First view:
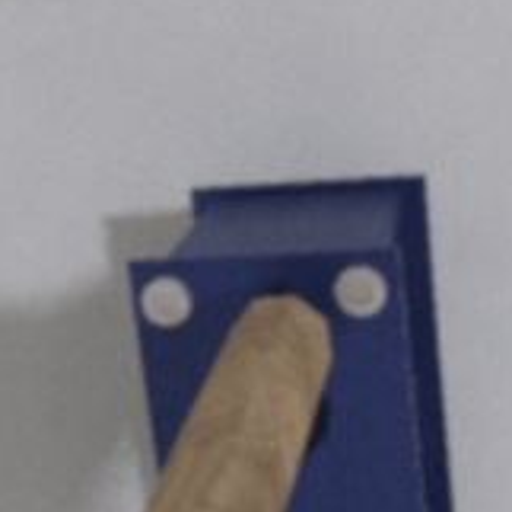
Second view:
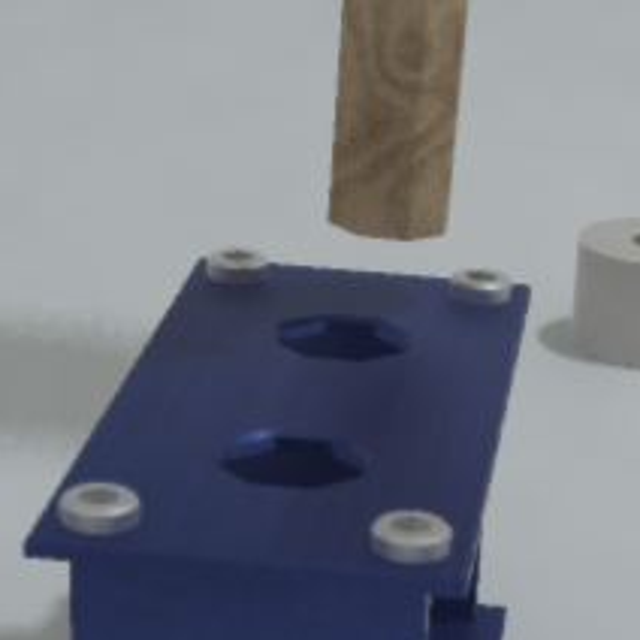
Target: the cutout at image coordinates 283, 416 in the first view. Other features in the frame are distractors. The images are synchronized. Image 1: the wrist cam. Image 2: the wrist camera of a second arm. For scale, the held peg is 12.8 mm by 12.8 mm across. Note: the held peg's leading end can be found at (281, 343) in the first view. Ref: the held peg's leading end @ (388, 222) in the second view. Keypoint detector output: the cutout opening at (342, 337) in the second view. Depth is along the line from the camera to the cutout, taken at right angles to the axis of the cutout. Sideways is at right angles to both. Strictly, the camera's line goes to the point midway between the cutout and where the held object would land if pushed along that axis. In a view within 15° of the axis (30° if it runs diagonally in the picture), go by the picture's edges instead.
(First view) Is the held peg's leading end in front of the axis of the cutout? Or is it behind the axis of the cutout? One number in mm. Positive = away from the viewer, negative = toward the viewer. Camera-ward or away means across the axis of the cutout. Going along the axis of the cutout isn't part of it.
-13.4
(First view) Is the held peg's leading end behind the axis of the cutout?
No
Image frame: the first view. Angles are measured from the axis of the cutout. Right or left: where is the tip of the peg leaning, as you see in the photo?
left
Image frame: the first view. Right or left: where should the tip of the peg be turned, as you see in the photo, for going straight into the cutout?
right
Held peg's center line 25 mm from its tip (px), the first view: (254, 412)
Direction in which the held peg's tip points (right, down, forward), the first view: [-0.08, -0.31, 0.95]
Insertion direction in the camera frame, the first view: [-0.05, -0.31, 0.95]
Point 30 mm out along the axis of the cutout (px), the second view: (353, 48)
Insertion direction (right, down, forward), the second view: [-0.05, 0.86, 0.50]
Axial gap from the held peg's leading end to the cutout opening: 8.7 mm
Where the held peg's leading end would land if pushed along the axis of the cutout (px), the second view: (384, 298)
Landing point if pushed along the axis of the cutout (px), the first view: (292, 322)
